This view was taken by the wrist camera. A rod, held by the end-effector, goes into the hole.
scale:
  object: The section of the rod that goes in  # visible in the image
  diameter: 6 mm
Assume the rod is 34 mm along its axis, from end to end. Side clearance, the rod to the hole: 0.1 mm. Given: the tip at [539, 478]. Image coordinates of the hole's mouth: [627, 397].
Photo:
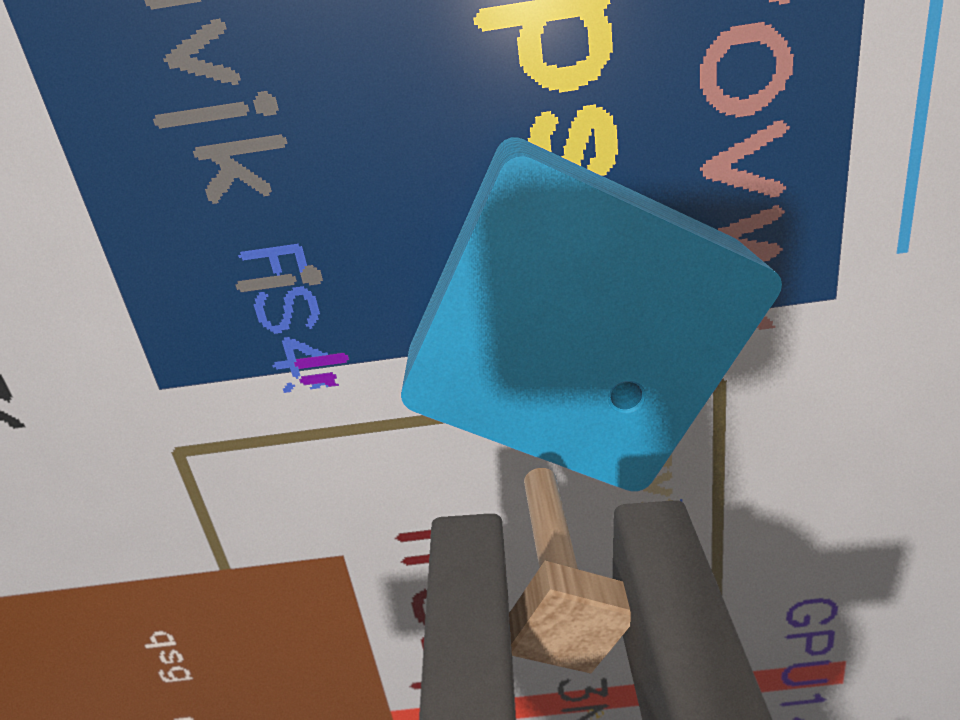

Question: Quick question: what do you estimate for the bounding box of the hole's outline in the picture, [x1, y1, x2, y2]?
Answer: [611, 383, 642, 410]

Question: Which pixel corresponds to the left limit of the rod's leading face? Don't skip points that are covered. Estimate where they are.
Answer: [526, 481]

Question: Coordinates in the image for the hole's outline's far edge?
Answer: [630, 410]

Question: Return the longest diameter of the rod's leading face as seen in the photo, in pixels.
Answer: 27 px

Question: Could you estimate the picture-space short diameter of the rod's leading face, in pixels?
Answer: 20 px

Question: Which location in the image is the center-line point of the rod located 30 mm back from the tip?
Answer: [567, 611]

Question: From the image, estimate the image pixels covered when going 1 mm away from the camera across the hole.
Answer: 4.3

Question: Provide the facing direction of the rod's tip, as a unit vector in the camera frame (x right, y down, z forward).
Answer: [-0.07, -0.52, 0.85]

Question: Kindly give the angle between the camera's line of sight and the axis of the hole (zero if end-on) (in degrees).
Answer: 32 degrees

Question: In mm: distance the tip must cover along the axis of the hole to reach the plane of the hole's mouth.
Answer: 13.3 mm

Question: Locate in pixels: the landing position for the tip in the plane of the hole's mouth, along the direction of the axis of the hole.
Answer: [533, 439]

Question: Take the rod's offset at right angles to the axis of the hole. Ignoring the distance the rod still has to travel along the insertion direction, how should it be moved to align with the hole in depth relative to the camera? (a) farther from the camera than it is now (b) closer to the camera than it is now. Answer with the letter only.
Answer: b

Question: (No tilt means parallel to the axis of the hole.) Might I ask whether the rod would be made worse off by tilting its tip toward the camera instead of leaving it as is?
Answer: Yes

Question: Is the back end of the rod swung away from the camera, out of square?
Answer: Yes

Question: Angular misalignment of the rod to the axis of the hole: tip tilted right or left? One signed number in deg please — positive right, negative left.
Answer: -2

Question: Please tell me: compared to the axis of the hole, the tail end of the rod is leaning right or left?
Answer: Right

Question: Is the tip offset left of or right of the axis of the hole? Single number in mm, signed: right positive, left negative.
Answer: -20.2

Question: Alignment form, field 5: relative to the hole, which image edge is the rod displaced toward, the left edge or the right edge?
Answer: Left edge
